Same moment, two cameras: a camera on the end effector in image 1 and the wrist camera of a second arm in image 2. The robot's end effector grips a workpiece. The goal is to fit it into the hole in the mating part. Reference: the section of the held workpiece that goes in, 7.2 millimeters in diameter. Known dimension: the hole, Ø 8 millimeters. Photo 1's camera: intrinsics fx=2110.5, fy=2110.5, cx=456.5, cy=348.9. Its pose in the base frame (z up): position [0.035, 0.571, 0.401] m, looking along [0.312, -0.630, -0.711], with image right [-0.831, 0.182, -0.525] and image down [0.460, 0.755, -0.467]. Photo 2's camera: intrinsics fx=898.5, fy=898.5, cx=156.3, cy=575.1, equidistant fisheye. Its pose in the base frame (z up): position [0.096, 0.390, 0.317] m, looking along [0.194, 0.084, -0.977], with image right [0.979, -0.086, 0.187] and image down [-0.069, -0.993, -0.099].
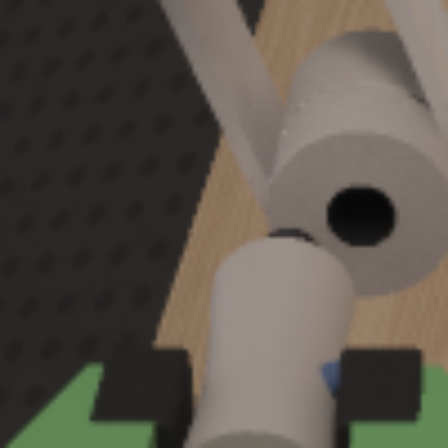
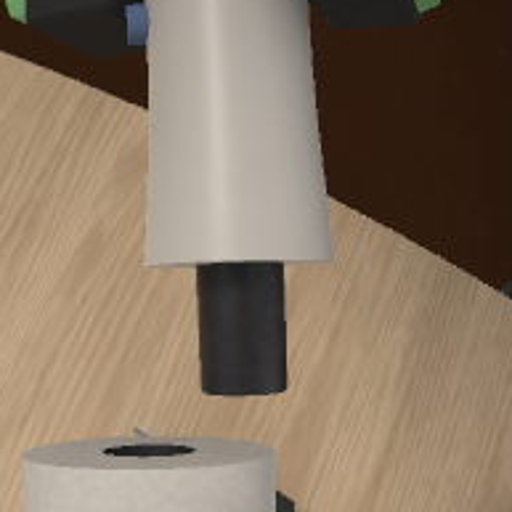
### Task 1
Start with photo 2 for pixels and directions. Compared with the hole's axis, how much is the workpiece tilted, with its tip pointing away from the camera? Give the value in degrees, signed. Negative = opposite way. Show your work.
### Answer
If it were straight, the workpiece would be seen about 86° from end-on
It's seen about 84° from end-on
Its tail end leans 86 - 84 = 2° closer to the camera, so its tip points farther from the camera
So: 2
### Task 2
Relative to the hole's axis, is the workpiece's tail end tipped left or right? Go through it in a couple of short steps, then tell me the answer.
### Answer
Tip at (244, 391)
30 mm back along its center line: (228, 38)
If it were straight, that would be at (239, 42)
The difference has a component of 11.0 px left
At about 12.12 px/mm, that's 11.0 / 12.12 = 0.9 mm
Its tail end leans asin(0.9 / 30) = 2° that way, so its tip points right
So: Left
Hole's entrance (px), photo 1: (361, 216)
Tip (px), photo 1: (290, 255)
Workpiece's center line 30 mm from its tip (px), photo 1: (269, 395)
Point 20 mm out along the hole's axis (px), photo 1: (351, 309)
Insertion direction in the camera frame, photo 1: [0.02, -0.54, 0.84]
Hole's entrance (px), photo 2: (148, 450)
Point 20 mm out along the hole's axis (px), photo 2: (145, 214)
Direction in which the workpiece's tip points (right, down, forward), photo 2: [0.05, 0.95, 0.30]
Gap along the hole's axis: 5.0 mm
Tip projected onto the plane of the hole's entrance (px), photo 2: (244, 450)
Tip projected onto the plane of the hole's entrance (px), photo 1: (293, 233)
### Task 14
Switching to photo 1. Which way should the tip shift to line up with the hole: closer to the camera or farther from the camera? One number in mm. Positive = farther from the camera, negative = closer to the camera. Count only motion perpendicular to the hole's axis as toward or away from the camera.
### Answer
-3.4
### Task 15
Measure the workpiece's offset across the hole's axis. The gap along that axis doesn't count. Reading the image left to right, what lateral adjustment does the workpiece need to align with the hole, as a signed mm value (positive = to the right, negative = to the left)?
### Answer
+7.3 mm
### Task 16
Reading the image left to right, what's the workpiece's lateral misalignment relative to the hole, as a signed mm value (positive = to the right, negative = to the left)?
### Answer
-7.3 mm
